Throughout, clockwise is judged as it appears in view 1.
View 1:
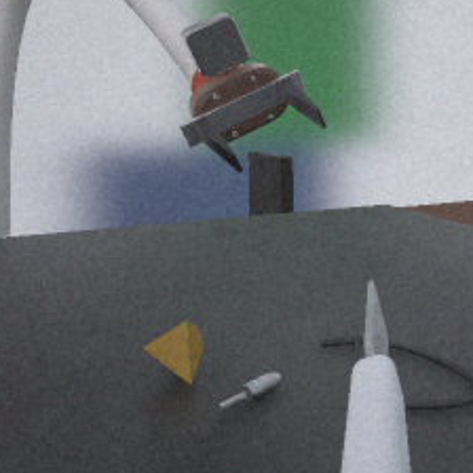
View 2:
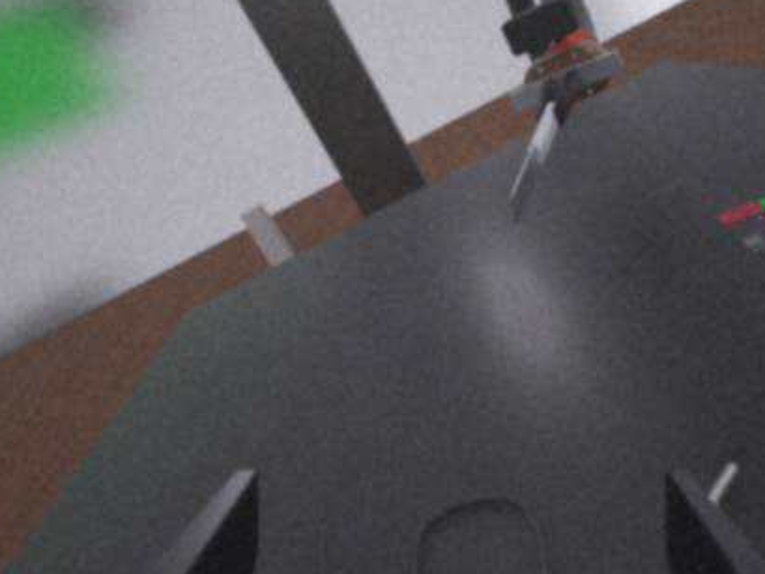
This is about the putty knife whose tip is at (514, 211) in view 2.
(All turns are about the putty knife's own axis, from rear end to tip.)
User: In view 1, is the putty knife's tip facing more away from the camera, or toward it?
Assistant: away
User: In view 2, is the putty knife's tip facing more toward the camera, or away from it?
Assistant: toward
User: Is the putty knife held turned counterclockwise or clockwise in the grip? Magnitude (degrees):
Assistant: counterclockwise, 14 degrees
